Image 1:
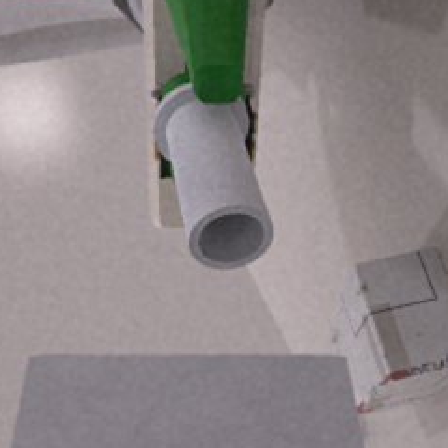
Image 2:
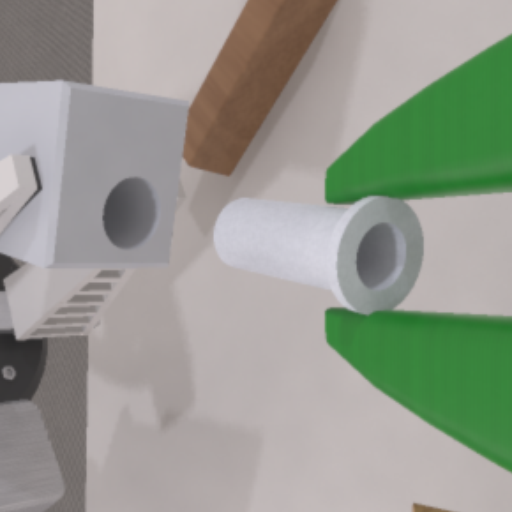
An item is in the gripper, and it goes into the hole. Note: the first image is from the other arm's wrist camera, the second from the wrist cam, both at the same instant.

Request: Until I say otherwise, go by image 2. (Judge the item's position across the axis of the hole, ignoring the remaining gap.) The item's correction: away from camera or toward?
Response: Toward the camera.

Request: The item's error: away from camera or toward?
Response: Away from the camera.

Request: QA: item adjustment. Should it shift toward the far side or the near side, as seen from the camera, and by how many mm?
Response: Near side, 3.3 mm

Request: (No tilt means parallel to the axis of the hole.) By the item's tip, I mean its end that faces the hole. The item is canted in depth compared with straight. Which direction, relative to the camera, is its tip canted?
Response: Away from the camera

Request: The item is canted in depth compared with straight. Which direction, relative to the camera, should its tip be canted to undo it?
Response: Toward the camera
